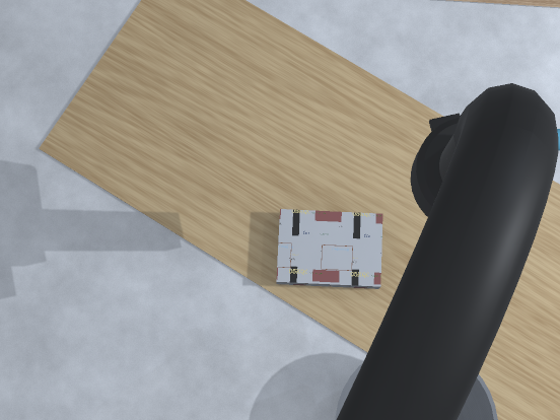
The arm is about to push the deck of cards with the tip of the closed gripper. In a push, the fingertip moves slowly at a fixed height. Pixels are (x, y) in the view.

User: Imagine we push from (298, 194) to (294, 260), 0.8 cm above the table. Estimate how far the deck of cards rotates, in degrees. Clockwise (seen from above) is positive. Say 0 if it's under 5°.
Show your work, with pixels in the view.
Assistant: In the view, it goes mostly down.
The center of mass is at (329, 249).
The push's line passes left of the center of mass.
Pushing down, left of the center of mass, turns it counterclockwise.
Answer: -49
